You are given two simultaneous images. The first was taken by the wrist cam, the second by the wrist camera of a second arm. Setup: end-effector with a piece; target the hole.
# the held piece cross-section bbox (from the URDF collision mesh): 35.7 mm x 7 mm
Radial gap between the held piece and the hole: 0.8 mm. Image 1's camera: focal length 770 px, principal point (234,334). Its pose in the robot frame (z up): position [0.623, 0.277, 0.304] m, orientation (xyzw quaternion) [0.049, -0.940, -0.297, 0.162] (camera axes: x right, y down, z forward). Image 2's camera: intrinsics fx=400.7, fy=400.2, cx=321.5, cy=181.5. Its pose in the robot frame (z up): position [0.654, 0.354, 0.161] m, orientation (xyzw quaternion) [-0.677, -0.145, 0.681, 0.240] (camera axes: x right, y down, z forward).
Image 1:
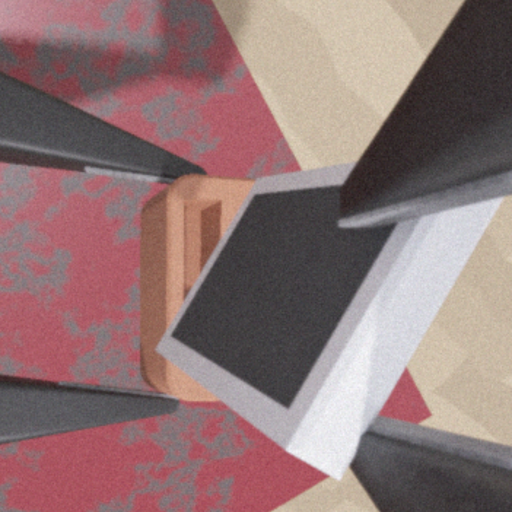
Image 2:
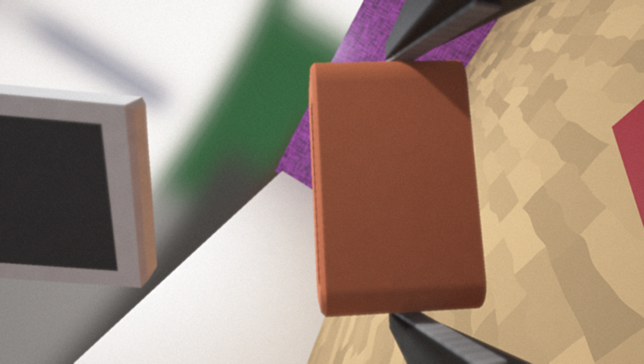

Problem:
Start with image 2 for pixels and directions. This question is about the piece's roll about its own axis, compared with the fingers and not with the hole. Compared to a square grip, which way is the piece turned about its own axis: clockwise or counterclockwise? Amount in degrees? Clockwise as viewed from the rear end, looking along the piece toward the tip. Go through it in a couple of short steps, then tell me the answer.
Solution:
Across its tip, its midline runs from (140,107) to (152,273)
Square in the fingers, that would run from (158,109) to (133,290)
So it's rolled about 30° clockwise
Answer: 30 deg clockwise
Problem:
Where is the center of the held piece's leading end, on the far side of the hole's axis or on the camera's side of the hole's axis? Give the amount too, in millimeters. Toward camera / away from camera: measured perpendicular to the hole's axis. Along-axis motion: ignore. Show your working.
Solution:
Image 2: tip at (146,197), hole at (315,192)
Image 1: tip at (220,273), hole at (202,283)
Let g be the gap along the axis, d the offset away from image 2's camera, and s the offset downward in image 2
s ≈ -0.4 mm
In image 2 it looks 31.2 mm out along the axis: 1.0 g + 0.04 d = 31.2
In image 1 it looks 3.6 mm out along the axis: 0.28 g + 0.92 d + 0.27 s = 3.6
Solving: g = 31.4 mm, d = -5.5 mm
Answer: 5.5 mm to the camera's side
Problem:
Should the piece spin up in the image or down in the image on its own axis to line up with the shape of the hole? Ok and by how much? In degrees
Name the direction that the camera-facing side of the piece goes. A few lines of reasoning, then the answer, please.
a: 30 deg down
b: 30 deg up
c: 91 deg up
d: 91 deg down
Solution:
Across its tip, its midline runs from (140,107) to (152,273)
Matched to the hole, that would run from (158,109) to (134,290)
So it's rolled about 30° down in the image
Answer: b
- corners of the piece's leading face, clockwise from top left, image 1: (257,186), (279,201), (184,360), (161,347)
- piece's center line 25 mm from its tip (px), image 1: (268,283)
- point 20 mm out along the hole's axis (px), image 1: (230,278)
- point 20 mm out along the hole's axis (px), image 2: (215,196)
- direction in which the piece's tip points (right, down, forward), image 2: [1.00, 0.08, 0.05]
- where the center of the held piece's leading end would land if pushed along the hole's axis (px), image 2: (316,190)
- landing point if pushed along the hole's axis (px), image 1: (178,282)
